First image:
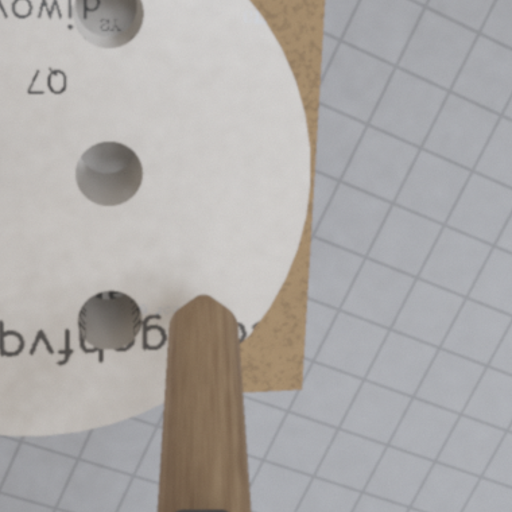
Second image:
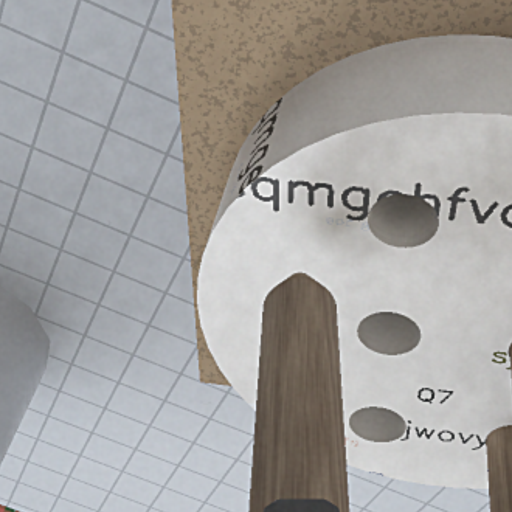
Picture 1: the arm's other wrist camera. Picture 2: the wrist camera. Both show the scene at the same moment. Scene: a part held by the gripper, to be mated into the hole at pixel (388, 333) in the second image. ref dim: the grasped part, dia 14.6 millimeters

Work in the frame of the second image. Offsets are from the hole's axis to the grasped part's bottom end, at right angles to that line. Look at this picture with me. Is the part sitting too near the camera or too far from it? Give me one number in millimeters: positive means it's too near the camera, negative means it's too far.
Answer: +25.8 mm
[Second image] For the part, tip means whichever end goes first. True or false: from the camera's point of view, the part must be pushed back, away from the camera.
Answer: True
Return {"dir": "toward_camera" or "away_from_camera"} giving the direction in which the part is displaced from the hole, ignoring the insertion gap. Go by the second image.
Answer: {"dir": "toward_camera"}
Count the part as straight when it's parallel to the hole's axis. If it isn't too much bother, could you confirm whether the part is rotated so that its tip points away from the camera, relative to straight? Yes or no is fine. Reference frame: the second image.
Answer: Yes
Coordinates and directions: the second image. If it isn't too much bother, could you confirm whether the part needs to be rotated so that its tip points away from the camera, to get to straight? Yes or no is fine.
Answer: No
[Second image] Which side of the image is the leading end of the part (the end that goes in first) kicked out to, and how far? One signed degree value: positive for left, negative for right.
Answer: 7°
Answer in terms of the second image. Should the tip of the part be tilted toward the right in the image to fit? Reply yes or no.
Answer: yes
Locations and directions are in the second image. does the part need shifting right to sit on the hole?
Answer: yes
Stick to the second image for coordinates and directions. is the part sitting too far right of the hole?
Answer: no
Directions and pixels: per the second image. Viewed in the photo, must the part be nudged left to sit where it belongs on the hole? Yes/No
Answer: No
